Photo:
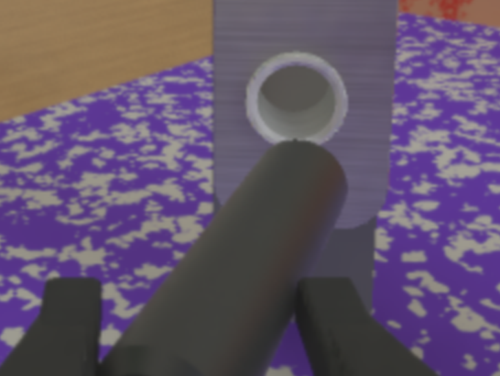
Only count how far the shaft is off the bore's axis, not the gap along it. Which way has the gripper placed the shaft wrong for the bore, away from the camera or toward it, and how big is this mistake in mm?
Toward the camera, 4 mm.
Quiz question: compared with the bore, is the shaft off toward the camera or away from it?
Toward it
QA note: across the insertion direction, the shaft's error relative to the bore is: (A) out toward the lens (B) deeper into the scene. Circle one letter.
A
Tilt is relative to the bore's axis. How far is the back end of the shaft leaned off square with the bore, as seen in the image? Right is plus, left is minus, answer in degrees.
-16°
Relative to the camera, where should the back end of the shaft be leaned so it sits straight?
Away from the camera
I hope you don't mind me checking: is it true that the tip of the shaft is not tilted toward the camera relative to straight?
Yes
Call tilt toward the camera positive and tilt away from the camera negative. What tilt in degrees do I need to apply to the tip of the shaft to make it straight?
+2°
